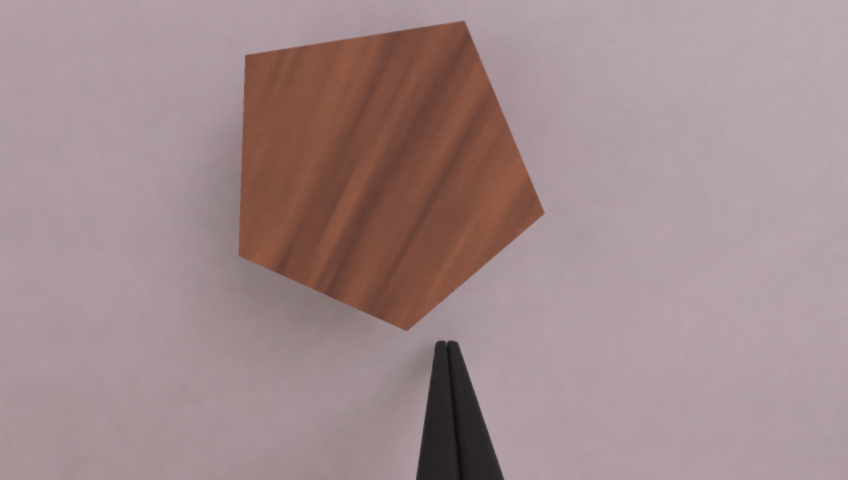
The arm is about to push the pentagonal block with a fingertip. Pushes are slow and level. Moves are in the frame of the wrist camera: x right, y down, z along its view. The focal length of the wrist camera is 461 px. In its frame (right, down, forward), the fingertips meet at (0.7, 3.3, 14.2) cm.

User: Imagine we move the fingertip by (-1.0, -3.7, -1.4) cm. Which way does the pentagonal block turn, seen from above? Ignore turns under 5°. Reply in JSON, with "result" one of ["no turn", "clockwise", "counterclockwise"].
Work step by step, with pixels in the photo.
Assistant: The push goes from (446, 347) to (412, 227).
In the photo, it goes mostly up.
The center of mass is at (386, 168). Projected to the push's height, it's at (389, 158).
The push's line passes through the center of mass.
Pushing up, through the center of mass, slides it with almost no turn.
Answer: {"result": "no turn"}

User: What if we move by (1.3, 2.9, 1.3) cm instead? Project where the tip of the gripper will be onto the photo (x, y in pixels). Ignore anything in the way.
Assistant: (481, 425)
